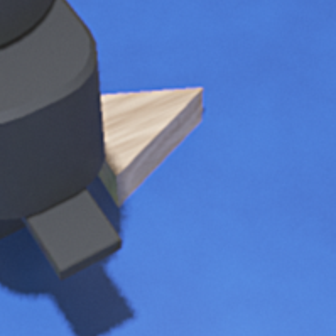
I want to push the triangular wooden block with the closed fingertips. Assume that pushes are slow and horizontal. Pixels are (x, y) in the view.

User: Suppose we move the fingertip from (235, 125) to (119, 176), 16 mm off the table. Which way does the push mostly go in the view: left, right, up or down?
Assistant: left

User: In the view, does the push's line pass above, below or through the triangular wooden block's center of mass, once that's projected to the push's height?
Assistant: Below it

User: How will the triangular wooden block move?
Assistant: It slides, and turns clockwise by about 15° (seen from above).
